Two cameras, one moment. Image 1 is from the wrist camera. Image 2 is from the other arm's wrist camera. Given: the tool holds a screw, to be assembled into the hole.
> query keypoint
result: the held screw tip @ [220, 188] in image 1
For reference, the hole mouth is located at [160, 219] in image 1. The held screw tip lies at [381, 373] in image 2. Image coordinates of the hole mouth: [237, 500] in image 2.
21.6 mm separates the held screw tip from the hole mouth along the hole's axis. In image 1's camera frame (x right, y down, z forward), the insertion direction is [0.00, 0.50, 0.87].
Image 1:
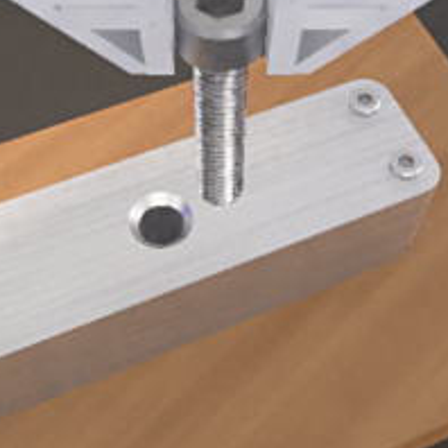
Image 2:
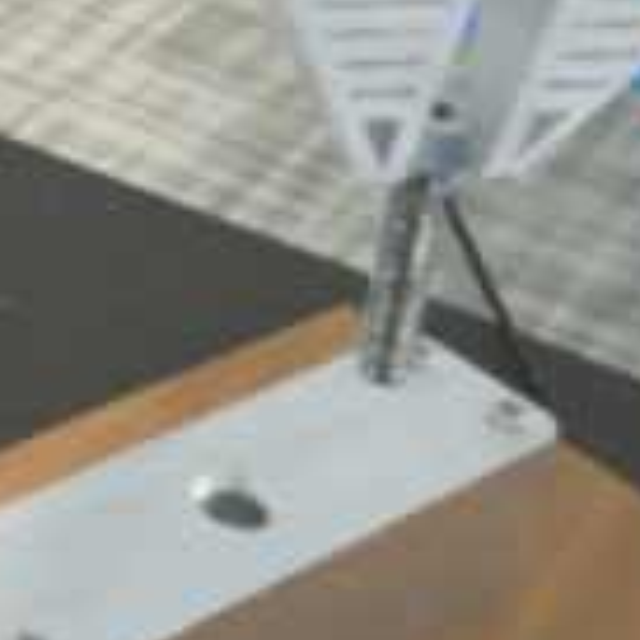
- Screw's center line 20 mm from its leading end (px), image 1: [220, 81]
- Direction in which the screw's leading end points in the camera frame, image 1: [0.00, 0.55, 0.84]
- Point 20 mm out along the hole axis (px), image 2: [269, 350]
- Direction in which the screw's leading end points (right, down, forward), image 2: [-0.09, 0.92, 0.37]
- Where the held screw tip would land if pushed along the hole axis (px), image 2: [343, 536]
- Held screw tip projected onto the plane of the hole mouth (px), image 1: [219, 263]
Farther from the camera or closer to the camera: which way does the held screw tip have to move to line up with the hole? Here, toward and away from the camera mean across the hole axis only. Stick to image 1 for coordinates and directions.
Farther
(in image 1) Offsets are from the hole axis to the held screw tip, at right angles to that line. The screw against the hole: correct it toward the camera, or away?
away
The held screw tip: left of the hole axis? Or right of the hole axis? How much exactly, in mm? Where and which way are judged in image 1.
8.7 mm right
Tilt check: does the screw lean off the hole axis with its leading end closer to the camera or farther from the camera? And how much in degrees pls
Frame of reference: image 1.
3° closer
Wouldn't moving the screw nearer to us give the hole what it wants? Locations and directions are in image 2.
No
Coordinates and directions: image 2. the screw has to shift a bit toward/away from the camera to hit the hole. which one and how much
away, 1.5 mm
